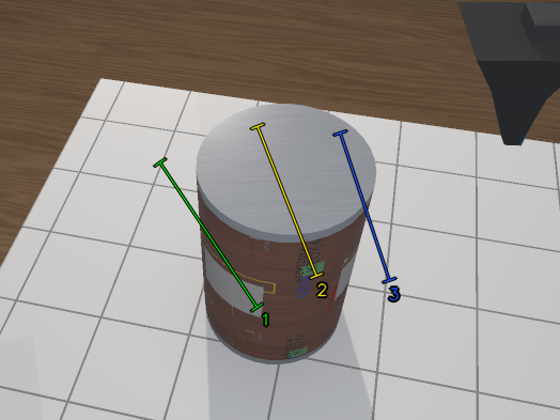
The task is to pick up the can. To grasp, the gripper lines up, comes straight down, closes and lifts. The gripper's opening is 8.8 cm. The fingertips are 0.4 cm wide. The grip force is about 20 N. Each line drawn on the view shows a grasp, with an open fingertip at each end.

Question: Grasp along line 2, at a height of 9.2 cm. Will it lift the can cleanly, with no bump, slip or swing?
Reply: Yes
